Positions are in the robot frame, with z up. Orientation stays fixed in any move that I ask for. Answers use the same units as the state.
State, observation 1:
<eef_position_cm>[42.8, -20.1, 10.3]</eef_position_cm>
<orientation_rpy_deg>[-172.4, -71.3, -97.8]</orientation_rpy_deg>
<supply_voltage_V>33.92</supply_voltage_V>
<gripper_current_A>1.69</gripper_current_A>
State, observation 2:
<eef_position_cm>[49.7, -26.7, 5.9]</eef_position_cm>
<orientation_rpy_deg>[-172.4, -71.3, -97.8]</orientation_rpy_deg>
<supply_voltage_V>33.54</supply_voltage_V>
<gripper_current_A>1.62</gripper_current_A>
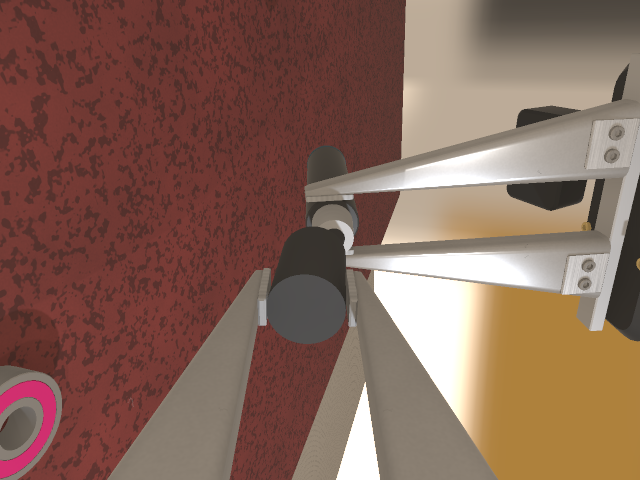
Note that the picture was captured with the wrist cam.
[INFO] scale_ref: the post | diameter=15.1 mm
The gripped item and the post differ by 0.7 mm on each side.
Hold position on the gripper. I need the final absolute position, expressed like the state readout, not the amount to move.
[49.7, -26.7, 5.9]
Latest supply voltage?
33.54 V
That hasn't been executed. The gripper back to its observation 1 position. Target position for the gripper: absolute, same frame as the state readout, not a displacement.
[42.8, -20.1, 10.3]
